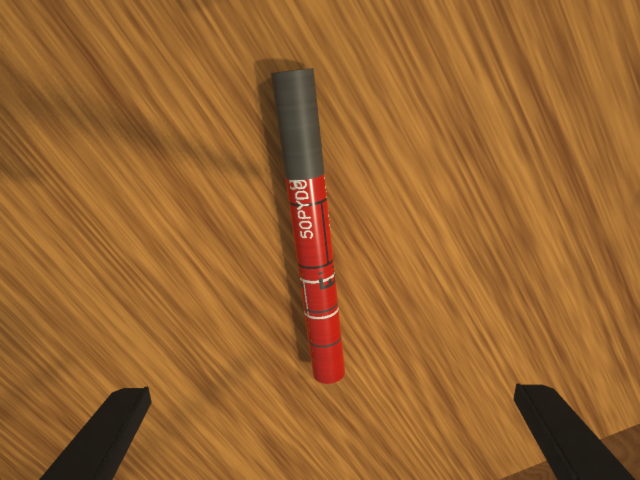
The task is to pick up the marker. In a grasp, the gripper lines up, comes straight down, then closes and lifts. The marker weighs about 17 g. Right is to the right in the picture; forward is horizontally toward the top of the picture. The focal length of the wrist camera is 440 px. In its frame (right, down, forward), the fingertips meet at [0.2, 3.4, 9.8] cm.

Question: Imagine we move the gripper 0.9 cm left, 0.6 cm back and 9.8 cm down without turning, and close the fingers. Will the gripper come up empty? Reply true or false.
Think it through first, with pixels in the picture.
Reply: Open fingertips: [214, 246] and [400, 243]
Their height above the table: 0.8 cm
Way in: clear.
The fingers overlap it by 0.8 cm from their tips.
Width at the pads: 1.5 cm
Once gripped, the pads press on it about 5° from head-on.
Weight: about 17 g
Center of mass: [313, 241], 0.2 cm horizontally from the middle of where it's gripped
The pads can hold that.
Answer: false
